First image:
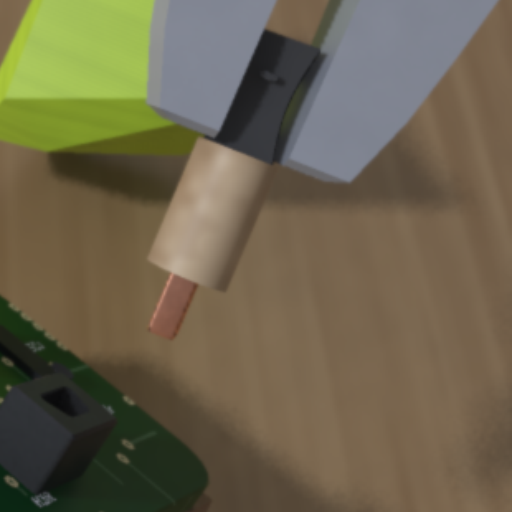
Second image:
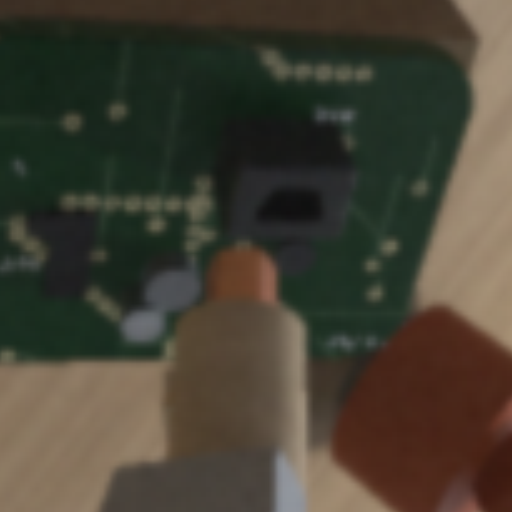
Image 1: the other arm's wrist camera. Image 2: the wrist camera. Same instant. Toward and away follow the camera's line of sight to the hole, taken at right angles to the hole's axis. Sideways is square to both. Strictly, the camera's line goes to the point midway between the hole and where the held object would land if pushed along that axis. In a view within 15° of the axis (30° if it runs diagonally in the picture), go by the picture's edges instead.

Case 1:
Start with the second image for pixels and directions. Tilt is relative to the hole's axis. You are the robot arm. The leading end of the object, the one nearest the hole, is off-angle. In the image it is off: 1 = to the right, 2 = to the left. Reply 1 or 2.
1
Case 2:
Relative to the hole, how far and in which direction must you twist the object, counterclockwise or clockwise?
Twist it 14.3° clockwise.
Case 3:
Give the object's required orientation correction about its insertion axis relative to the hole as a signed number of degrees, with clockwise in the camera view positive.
14.3°
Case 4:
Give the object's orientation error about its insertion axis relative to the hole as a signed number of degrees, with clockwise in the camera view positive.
-14.3°
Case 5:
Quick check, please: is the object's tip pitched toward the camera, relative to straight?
Yes
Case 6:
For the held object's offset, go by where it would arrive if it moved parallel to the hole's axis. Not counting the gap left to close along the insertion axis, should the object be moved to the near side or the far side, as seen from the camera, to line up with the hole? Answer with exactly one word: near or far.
far
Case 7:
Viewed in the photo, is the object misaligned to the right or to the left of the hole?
Left
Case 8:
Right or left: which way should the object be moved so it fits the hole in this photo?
right
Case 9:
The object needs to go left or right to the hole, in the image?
Right
